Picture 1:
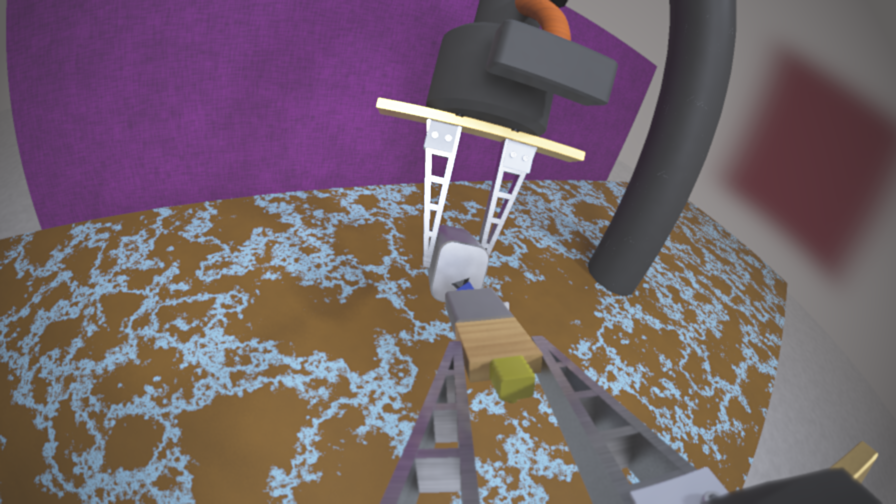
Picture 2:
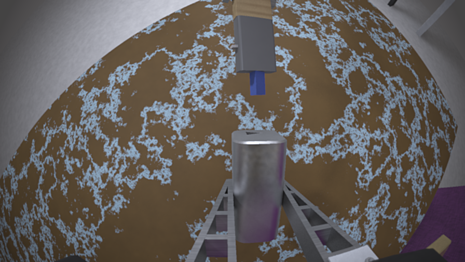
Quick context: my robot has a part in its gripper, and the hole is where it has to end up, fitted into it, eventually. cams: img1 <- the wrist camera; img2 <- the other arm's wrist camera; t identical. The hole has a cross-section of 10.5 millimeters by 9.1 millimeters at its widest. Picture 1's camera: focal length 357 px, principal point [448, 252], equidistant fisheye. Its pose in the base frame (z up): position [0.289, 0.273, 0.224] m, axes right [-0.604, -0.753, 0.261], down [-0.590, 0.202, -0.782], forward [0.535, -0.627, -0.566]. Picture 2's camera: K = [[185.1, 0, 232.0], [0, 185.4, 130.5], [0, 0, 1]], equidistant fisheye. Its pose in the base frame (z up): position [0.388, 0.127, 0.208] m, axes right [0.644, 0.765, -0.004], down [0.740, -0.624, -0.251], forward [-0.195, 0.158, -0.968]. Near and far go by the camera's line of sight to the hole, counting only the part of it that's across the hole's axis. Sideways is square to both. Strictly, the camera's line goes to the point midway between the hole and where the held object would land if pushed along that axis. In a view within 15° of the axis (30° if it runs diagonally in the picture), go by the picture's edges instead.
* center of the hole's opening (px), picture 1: [461, 286]
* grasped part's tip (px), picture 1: [464, 290]
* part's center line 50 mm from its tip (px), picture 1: [489, 336]
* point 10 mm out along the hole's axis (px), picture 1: [464, 292]
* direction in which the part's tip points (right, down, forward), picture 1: [-0.13, -0.22, 0.97]
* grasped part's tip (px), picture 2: [257, 95]
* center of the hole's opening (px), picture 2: [251, 132]
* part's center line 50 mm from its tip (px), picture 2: [252, 11]
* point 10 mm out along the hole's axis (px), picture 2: [251, 115]
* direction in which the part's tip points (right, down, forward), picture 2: [0.04, 0.98, 0.17]
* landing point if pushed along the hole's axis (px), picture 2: [257, 134]
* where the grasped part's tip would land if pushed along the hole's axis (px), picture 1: [458, 277]

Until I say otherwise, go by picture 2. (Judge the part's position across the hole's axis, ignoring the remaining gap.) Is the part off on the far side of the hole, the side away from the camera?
No

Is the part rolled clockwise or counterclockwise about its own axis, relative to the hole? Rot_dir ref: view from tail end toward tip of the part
counterclockwise

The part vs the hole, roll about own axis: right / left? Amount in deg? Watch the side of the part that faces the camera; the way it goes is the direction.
right, 14.9°

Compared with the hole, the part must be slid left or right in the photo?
Left

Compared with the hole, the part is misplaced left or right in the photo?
Right

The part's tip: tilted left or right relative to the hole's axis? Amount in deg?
right, 1.9°

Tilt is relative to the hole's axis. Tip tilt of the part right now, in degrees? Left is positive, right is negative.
-1.9°
